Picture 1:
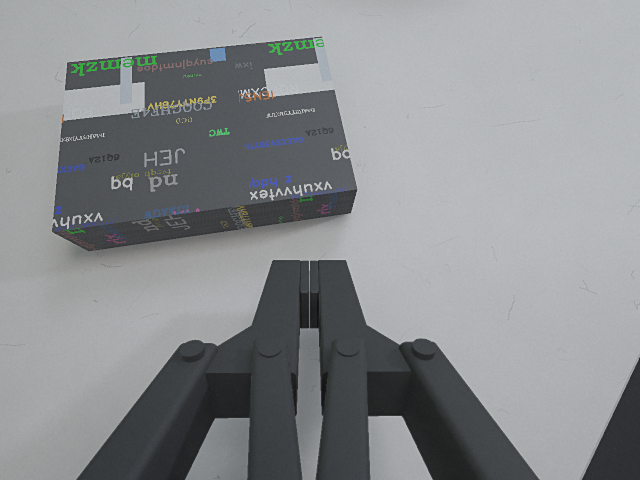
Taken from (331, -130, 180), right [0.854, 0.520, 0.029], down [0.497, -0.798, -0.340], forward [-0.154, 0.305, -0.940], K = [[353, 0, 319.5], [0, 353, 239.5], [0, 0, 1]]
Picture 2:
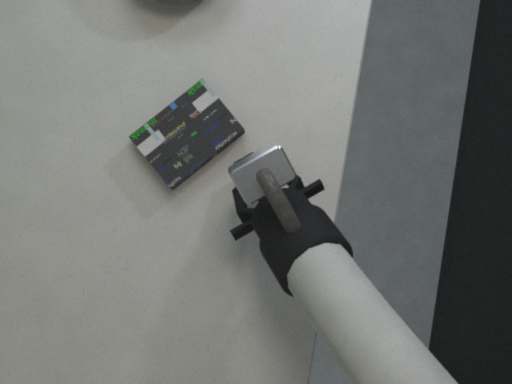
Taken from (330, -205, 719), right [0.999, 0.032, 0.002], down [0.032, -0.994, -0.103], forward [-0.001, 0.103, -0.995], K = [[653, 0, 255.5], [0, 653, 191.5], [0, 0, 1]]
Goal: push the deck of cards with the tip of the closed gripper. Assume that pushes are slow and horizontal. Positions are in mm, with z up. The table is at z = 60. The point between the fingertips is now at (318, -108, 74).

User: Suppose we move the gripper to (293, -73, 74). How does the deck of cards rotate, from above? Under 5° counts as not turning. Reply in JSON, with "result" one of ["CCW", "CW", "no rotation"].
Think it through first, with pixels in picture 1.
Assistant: The push goes from (309, 277) to (302, 156).
In picture 1, it goes mostly up.
The center of mass is at (210, 138). Projected to the push's height, it's at (207, 131).
The push's line passes right of the center of mass.
Pushing up, right of the center of mass, turns it counterclockwise.
Answer: {"result": "CCW"}

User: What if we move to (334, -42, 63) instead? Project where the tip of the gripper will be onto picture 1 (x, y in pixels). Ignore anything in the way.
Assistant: (436, 165)

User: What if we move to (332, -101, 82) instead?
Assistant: (364, 274)

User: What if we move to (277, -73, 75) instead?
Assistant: (265, 136)

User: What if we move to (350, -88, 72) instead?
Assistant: (429, 278)
